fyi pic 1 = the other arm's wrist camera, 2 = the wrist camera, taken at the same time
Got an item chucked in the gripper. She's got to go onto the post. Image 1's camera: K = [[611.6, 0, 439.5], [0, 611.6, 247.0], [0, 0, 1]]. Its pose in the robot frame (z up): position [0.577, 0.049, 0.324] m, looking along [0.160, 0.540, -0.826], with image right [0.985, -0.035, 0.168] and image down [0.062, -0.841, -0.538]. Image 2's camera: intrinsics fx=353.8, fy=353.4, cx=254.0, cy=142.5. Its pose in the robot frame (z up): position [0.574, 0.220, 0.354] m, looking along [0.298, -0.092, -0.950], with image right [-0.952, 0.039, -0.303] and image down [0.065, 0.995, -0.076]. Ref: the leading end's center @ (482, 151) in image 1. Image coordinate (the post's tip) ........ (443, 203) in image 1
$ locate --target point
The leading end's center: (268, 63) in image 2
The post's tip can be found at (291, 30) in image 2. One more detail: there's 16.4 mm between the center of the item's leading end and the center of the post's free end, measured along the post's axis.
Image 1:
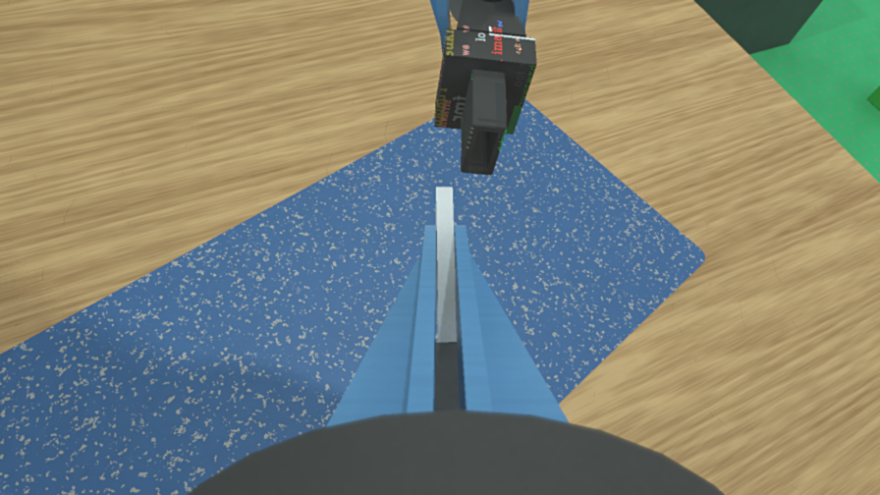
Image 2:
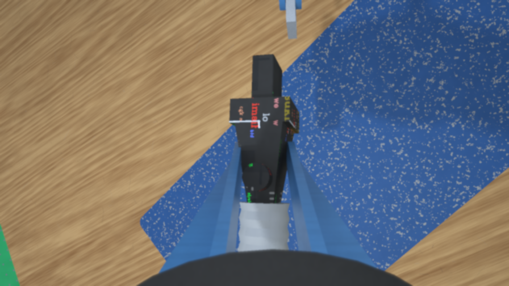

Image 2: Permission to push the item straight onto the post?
No. Swing the item's tail end 2° right and 3° closer to the camera, pivoting on its leading end. Twist it 6° clockwise, as seen from its tail end. Move the item 12 mm right. Then slide it straight on.

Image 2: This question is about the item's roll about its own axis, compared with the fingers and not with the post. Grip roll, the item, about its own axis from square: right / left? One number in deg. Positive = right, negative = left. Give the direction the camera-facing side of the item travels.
-13

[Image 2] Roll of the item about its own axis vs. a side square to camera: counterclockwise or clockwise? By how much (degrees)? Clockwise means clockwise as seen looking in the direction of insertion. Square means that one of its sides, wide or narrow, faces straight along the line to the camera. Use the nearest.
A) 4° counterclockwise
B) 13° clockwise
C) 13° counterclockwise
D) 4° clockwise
C
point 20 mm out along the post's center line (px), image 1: (442, 144)
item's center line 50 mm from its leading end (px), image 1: (481, 31)
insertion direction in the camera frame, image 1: [0.02, 0.89, -0.45]
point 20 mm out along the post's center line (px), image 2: (293, 69)
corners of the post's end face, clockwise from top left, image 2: (286, 22), (295, 21), (296, 38), (288, 39)
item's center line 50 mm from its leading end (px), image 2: (265, 168)
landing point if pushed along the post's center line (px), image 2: (267, 31)
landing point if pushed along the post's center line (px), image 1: (485, 200)
